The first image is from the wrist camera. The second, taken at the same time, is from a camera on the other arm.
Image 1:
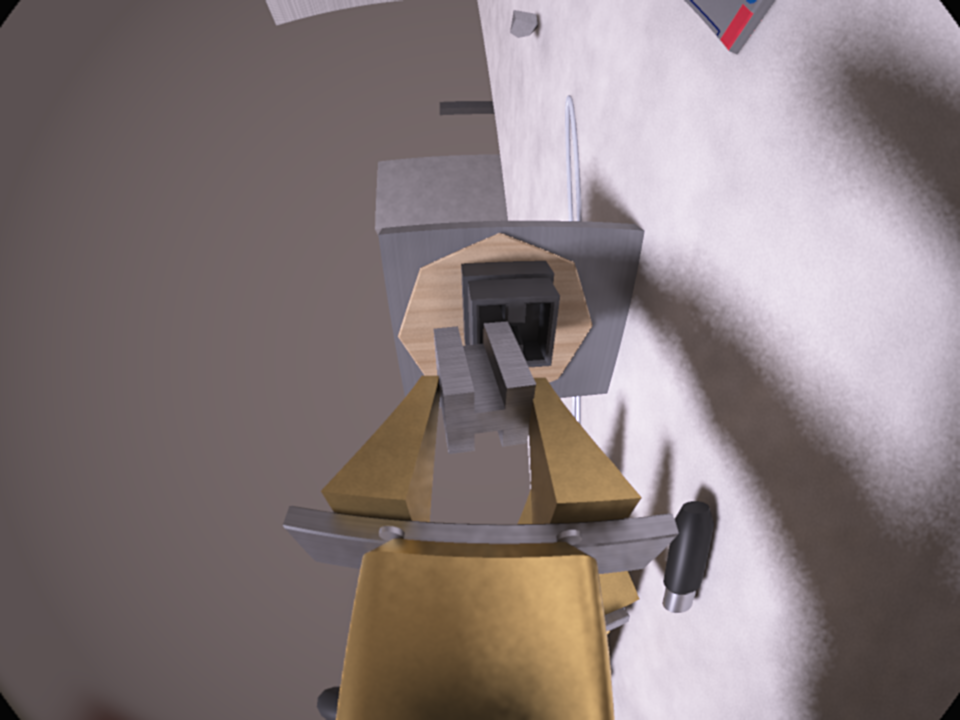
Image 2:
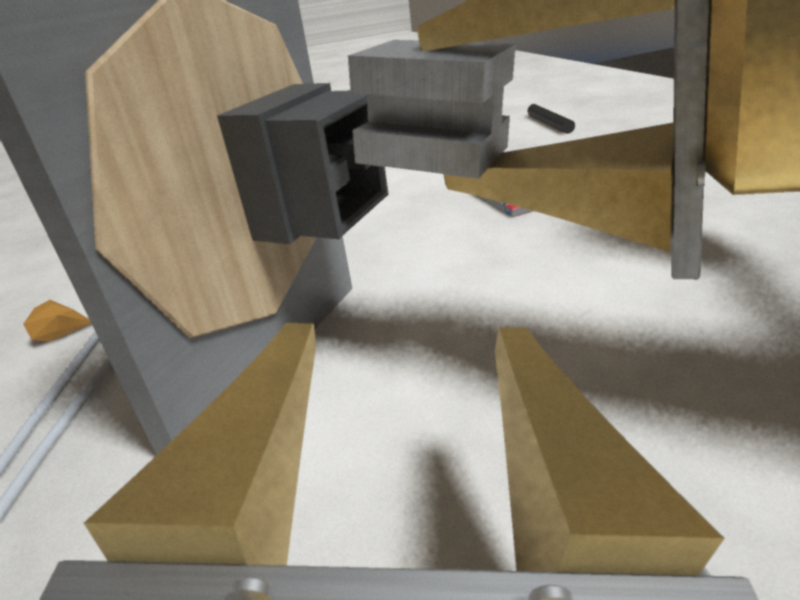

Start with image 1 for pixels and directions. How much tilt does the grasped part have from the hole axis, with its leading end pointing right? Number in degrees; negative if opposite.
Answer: -5.0
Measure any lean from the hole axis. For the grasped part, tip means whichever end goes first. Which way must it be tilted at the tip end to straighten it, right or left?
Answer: right
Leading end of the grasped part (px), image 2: (375, 100)
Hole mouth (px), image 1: (514, 335)
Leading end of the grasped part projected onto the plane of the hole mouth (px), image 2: (346, 100)
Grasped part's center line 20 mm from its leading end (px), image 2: (446, 105)
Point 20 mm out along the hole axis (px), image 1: (524, 368)
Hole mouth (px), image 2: (358, 162)
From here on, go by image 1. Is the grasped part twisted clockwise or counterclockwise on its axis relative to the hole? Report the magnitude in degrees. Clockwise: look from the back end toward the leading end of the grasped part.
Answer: Clockwise, 1.1°
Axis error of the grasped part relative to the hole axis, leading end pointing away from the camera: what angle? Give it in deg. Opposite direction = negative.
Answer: -1.5
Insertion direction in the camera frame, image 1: [-0.09, -0.61, 0.79]
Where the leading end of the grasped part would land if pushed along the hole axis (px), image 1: (469, 341)
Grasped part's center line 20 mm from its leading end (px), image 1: (481, 391)
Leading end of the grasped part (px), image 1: (471, 354)
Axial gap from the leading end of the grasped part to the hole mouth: 9 mm
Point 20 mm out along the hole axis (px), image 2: (422, 164)
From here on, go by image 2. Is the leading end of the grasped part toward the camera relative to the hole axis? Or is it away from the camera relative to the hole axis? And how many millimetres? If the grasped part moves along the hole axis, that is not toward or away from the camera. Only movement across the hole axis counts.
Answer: Toward, 6 mm
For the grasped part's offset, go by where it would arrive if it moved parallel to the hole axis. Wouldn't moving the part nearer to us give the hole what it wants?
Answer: No
